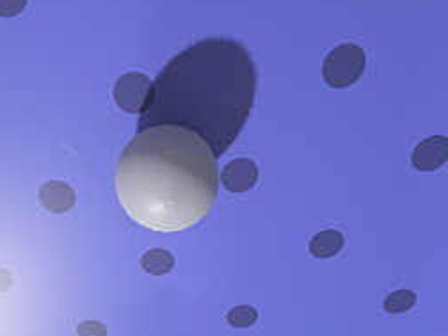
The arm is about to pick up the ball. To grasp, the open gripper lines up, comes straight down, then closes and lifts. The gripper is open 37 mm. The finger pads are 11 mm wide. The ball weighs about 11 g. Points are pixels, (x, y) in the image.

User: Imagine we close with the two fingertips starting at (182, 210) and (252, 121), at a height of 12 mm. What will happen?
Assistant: A finger hits the ball on the way in.
